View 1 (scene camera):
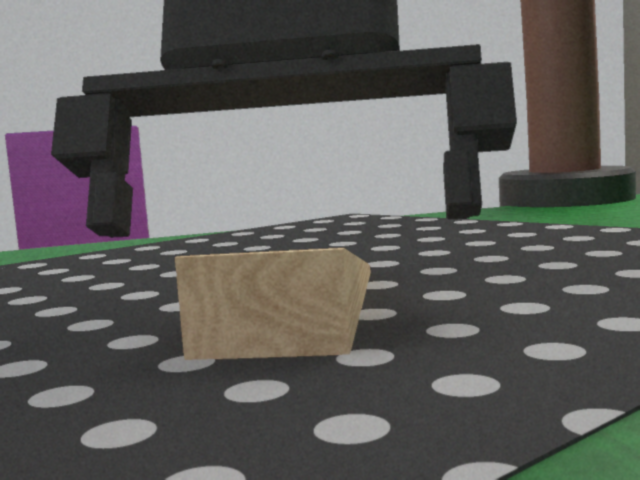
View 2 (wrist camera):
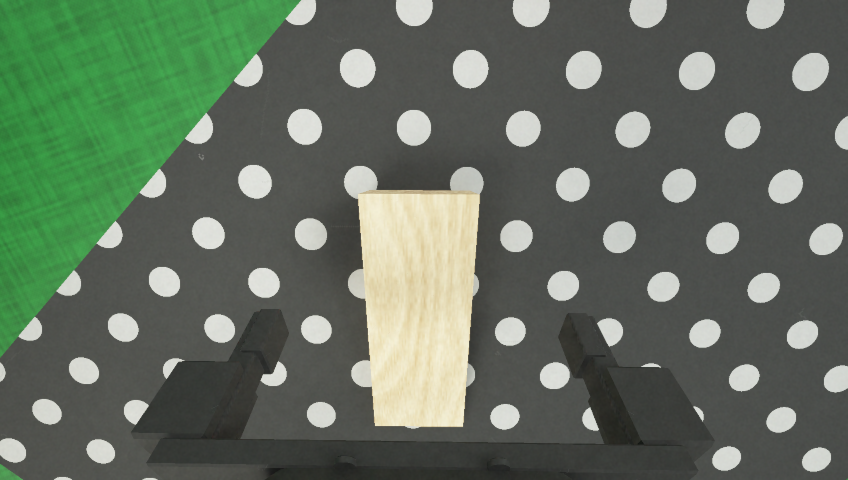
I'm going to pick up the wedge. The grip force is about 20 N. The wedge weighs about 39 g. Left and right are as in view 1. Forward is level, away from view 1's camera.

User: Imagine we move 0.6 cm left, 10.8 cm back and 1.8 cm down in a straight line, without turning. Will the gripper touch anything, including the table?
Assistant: No
